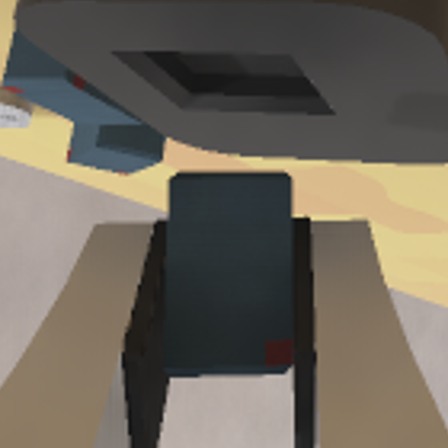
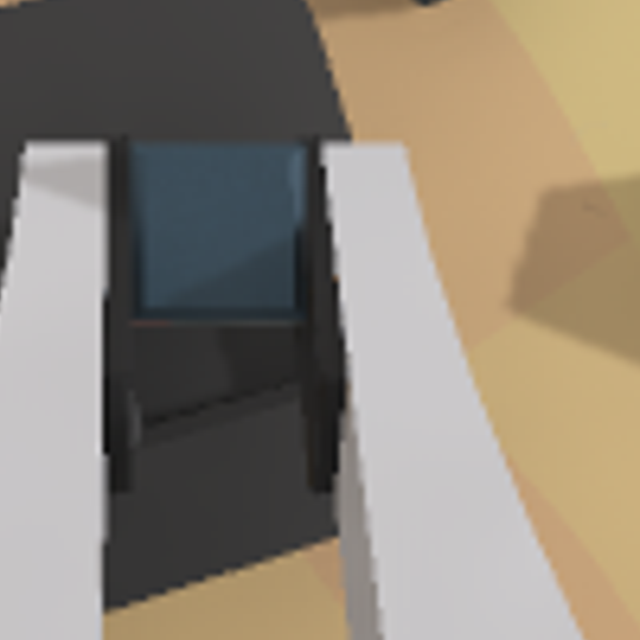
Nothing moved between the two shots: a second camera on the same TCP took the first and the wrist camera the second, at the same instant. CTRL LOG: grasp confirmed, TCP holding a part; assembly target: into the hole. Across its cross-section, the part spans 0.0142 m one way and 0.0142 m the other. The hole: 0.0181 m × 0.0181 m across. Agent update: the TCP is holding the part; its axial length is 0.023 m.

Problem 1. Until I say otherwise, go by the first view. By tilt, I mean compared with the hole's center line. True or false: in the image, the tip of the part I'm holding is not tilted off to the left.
False
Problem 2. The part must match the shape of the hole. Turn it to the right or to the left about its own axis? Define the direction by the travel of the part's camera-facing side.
left
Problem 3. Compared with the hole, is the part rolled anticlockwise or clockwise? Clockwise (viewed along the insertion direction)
clockwise
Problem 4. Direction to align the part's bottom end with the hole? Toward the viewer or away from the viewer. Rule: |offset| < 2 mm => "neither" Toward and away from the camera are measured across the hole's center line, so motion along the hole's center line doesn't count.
toward
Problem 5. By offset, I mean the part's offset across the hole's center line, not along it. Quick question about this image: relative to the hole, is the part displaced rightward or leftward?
It's displaced rightward.
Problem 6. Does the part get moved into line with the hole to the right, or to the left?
left
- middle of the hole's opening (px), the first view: (230, 85)
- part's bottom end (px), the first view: (234, 181)
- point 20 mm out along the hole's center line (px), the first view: (205, 250)
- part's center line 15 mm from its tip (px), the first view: (233, 306)
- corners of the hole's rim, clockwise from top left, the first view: (128, 56), (280, 59), (321, 110), (189, 106)
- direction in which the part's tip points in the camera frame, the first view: [-0.02, -0.96, 0.27]
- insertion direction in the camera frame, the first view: [0.10, -0.95, 0.29]
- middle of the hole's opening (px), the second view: (207, 310)
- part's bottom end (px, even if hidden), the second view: (208, 248)
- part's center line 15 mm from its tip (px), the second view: (214, 237)
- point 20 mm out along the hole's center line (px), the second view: (245, 309)
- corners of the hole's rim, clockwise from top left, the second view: (95, 246), (267, 196), (320, 374), (145, 429)
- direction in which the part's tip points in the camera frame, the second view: [0.00, 0.24, 0.97]
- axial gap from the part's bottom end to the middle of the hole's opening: 10 mm
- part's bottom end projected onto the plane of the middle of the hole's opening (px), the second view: (190, 252)
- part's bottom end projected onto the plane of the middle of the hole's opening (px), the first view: (246, 100)
